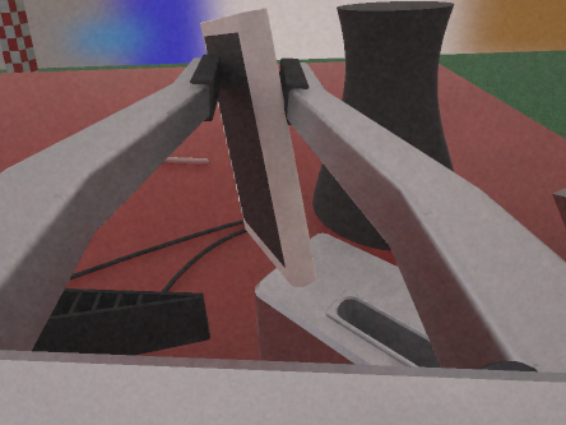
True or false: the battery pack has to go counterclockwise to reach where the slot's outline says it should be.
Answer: True.
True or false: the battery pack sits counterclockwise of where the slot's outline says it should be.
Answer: False.
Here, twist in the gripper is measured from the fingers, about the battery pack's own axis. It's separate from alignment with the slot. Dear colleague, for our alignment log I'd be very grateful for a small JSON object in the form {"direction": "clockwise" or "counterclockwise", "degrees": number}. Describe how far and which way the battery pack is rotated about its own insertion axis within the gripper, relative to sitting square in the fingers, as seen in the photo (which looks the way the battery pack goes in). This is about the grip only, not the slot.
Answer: {"direction": "counterclockwise", "degrees": 22}
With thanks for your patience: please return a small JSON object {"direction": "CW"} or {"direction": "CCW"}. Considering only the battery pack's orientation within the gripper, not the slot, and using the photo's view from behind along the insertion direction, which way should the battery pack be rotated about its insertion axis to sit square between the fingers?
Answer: {"direction": "CW"}
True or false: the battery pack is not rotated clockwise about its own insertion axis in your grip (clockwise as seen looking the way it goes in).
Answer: True
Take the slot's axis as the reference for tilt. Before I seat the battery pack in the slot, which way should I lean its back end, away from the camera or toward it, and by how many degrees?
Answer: Toward the camera, by 4 degrees.
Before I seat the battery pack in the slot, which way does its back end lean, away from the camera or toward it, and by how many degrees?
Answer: Away from the camera, by 4 degrees.
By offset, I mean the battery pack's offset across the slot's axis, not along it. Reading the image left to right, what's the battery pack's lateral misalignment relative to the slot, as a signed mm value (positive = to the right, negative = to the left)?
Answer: -43.9 mm
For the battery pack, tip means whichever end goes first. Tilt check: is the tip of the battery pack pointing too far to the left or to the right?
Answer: right
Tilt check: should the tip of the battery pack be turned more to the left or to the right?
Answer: left
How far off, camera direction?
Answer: 9.5 mm too far from the camera.
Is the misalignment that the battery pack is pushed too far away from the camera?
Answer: Yes
